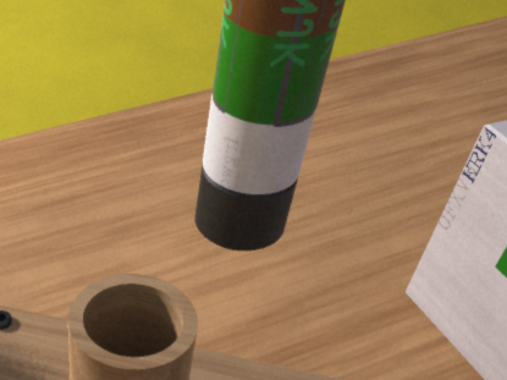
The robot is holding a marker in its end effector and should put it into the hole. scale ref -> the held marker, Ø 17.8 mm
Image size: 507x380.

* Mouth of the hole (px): (132, 318)
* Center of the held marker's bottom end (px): (238, 224)
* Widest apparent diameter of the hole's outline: 100 px
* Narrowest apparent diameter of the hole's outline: 73 px
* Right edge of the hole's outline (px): (182, 325)
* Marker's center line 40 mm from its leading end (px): (278, 27)
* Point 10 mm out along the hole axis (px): (135, 281)
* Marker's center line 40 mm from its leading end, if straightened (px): (278, 27)
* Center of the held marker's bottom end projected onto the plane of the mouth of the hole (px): (232, 256)
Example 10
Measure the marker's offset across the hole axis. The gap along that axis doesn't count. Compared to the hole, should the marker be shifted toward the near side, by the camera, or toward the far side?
Toward the near side, 21 mm.
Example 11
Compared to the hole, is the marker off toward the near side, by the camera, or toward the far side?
Toward the far side, 21 mm.
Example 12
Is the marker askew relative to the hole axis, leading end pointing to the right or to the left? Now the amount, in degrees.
0 deg
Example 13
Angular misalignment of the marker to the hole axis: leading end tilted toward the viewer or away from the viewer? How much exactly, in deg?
0 deg
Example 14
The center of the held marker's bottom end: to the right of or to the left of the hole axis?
Right
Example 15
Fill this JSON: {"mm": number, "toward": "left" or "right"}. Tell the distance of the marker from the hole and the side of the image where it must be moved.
{"mm": 18, "toward": "left"}
